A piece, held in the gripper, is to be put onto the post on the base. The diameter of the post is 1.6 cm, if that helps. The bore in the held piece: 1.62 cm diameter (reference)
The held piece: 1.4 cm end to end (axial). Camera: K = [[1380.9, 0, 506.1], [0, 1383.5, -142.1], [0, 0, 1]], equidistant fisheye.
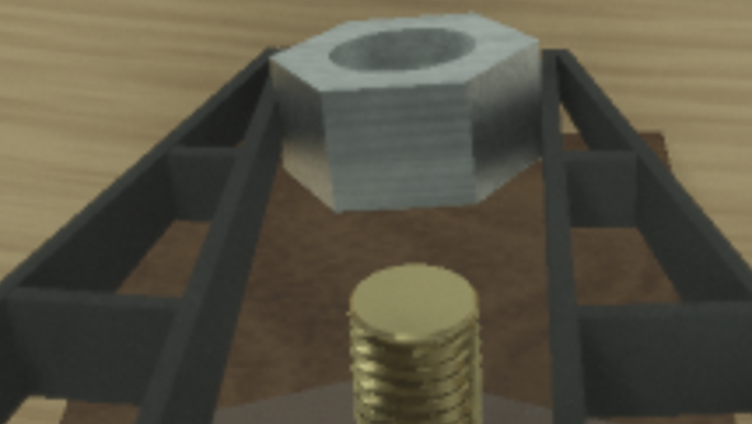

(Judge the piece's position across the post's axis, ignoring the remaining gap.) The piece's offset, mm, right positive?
0.7 mm

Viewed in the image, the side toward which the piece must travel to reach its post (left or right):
Left

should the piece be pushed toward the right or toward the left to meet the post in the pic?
toward the left

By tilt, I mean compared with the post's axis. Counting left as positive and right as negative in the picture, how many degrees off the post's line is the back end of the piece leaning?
4°

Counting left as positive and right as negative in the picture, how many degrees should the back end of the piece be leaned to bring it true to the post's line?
-4°

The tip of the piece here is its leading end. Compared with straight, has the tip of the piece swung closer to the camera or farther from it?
closer
